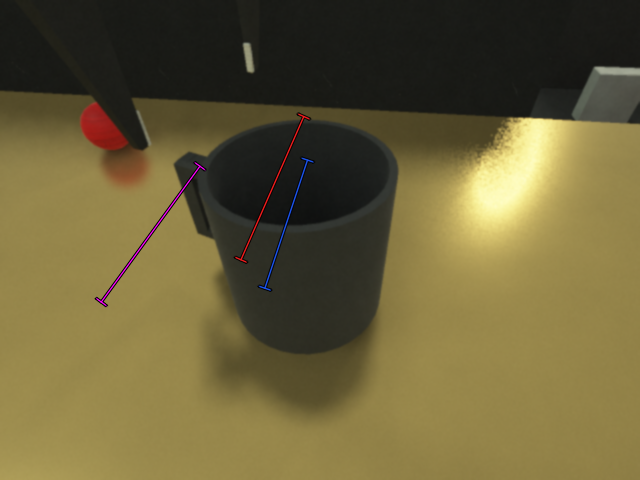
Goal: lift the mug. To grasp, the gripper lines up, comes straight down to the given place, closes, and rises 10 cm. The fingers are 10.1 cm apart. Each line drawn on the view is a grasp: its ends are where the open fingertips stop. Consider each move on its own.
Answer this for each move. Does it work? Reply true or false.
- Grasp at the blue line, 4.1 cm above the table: false
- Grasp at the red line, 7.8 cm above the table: true
